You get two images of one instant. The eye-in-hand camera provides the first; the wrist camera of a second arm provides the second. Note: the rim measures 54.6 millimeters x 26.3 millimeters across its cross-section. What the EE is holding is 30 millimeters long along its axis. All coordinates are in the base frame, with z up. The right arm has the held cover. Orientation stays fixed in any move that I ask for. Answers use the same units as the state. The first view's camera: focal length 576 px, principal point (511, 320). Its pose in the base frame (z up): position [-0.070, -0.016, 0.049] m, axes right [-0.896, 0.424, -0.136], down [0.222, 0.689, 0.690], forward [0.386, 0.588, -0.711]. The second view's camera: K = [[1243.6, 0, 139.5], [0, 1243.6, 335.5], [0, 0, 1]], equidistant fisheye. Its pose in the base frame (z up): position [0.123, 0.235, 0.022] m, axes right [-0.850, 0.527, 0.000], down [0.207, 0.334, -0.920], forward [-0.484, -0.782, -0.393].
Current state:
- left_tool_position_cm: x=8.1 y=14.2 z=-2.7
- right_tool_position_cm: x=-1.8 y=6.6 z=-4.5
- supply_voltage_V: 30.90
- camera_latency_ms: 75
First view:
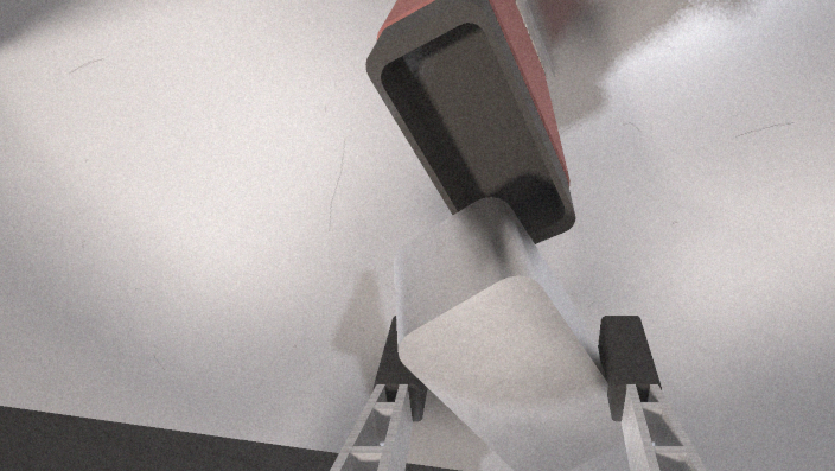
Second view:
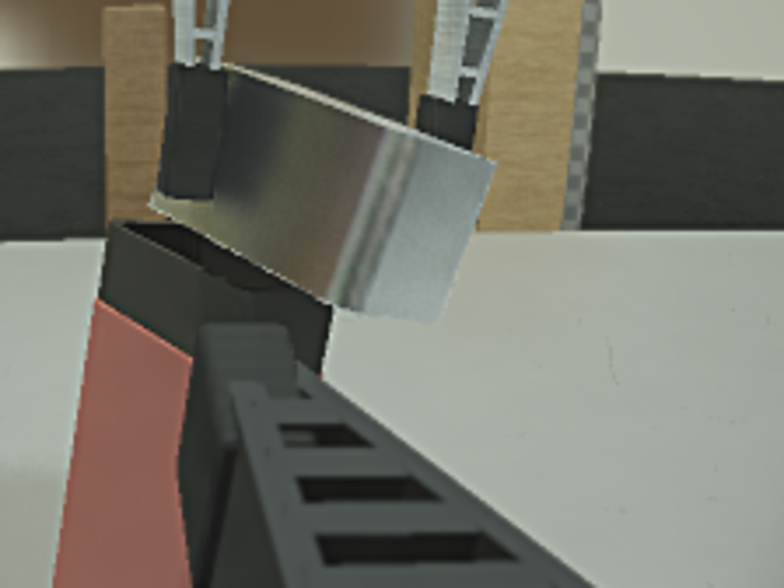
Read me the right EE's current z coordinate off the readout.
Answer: -4.5 cm
